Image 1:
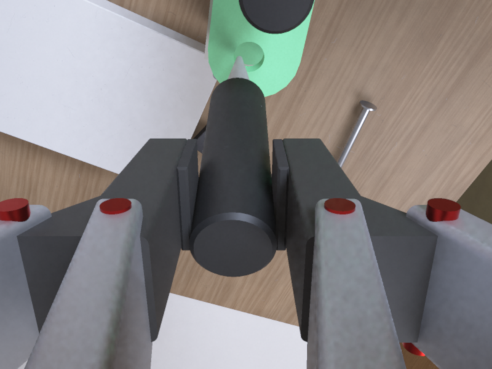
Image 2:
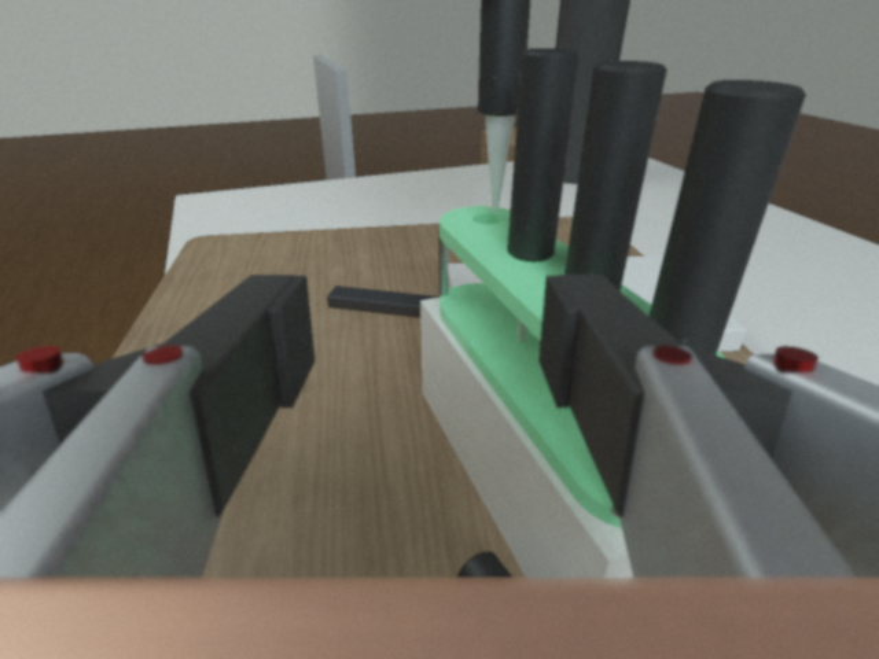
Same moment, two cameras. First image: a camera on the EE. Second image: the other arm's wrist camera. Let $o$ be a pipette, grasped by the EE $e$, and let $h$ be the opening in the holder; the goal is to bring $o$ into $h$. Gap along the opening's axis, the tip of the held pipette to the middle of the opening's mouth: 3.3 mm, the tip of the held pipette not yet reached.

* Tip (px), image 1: [239, 58]
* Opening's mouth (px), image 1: [249, 57]
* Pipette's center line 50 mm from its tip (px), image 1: [237, 116]
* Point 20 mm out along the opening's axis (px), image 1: [249, 75]
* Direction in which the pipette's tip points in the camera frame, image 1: [0.00, -0.58, 0.81]
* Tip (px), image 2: [495, 210]
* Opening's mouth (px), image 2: [486, 219]
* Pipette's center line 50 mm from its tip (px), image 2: [501, 84]
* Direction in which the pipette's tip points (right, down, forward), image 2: [0.01, 0.85, 0.53]
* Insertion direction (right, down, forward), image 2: [0.00, 0.84, 0.54]
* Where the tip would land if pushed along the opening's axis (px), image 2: [494, 218]
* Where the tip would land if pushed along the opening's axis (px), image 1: [239, 56]

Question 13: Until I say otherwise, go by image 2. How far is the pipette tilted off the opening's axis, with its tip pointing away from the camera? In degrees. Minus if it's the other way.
-0.7

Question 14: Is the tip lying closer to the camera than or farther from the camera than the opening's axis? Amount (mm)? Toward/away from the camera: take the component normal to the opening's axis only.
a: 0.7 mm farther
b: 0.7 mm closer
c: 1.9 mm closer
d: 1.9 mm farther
d

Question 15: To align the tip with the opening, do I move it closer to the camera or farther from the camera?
Closer

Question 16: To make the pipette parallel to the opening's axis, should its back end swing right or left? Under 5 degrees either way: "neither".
neither
